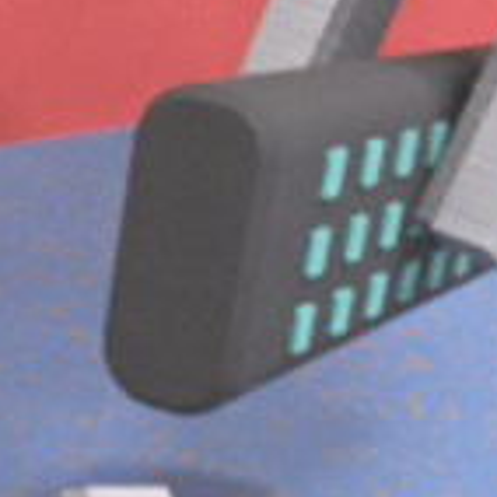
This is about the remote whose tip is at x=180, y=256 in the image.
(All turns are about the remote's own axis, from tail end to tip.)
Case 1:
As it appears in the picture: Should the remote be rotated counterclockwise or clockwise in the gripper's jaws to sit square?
clockwise
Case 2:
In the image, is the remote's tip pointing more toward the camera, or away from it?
toward
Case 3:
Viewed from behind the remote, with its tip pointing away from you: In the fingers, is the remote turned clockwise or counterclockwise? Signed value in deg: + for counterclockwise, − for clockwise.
-8
